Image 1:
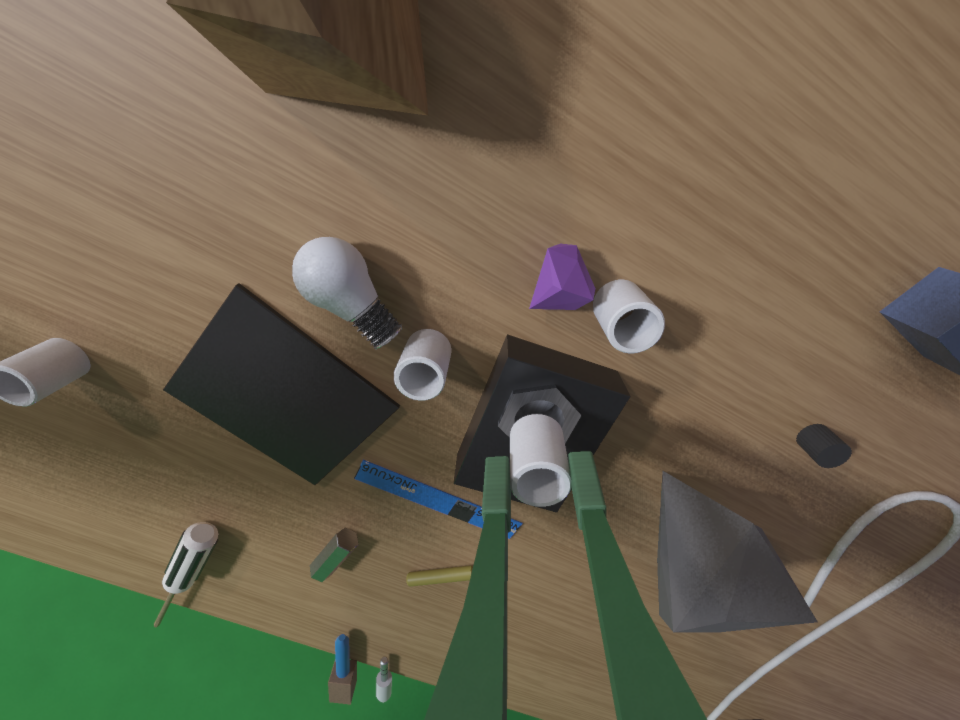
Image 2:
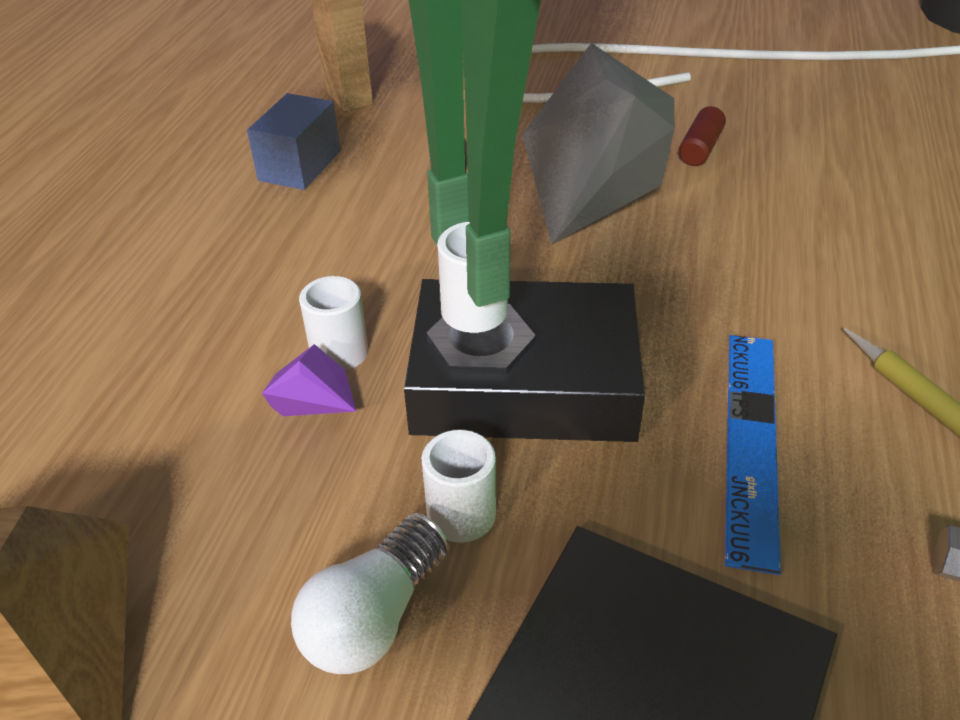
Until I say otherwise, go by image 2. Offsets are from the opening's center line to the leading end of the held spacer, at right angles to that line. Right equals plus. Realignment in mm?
2.0 mm

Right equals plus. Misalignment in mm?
-2.0 mm

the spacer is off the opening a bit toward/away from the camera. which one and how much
toward, 3.2 mm

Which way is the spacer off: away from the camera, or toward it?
toward

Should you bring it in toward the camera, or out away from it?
Out away from it
